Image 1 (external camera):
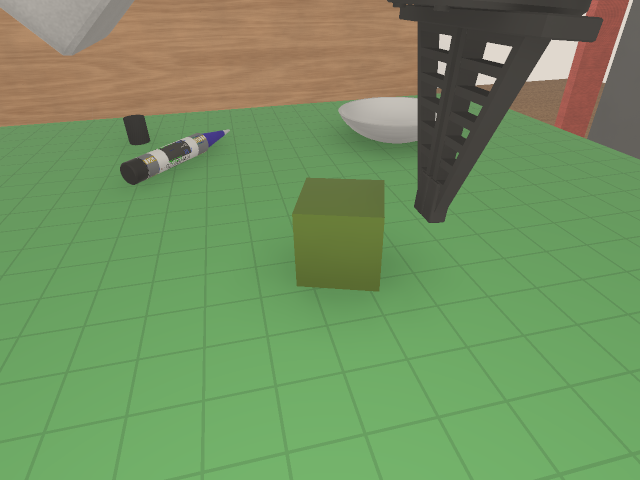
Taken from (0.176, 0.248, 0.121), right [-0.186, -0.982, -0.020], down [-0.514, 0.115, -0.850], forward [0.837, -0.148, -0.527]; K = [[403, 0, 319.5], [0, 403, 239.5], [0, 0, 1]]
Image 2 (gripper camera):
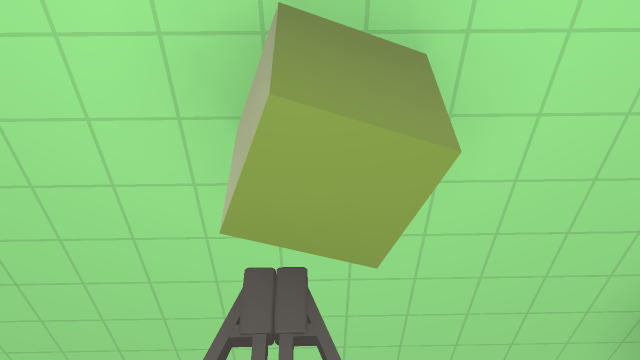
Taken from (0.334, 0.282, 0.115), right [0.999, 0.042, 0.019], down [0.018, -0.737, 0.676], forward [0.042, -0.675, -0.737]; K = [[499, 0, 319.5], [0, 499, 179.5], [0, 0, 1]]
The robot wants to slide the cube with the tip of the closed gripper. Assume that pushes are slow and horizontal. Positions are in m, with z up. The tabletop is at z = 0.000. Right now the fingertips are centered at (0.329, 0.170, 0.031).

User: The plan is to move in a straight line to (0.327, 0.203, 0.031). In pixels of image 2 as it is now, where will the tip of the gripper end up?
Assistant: (267, 187)

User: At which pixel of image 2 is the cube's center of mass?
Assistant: (328, 138)

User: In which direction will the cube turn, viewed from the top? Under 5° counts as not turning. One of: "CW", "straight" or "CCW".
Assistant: CW

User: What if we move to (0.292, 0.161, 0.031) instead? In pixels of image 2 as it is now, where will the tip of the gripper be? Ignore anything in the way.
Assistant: (145, 293)

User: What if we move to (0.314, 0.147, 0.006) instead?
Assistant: (239, 255)

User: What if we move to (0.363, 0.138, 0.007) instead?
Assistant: (378, 275)
